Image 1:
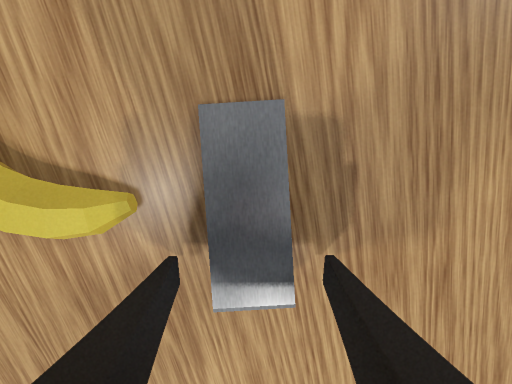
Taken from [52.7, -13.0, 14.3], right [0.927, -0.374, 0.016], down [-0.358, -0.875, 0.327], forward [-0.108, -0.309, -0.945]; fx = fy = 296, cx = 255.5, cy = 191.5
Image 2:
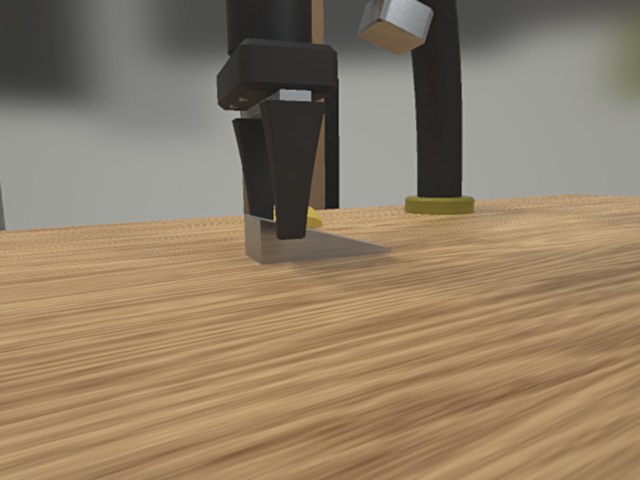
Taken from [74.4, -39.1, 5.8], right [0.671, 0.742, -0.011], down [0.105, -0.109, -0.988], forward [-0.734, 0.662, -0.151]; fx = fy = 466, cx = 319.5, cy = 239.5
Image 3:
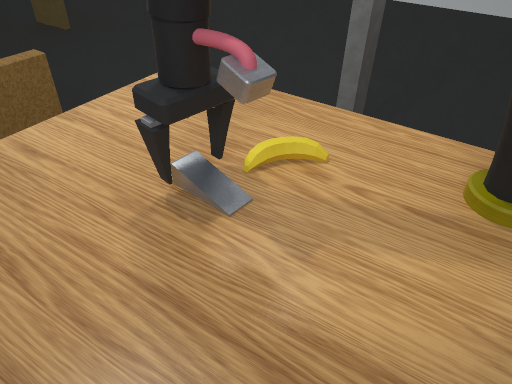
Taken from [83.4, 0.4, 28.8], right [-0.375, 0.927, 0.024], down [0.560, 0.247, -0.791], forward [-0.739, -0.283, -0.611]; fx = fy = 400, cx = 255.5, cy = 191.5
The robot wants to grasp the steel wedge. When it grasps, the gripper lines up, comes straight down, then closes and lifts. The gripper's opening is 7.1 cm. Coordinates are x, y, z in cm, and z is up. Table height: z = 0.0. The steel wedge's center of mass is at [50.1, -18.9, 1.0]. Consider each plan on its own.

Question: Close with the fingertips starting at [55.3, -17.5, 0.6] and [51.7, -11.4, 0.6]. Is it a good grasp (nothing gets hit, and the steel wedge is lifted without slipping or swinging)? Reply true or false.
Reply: false

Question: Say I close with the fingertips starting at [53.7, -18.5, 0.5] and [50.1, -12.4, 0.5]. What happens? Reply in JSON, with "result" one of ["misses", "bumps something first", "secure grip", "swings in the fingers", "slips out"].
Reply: {"result": "slips out"}

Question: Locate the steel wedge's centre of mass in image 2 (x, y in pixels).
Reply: [301, 241]
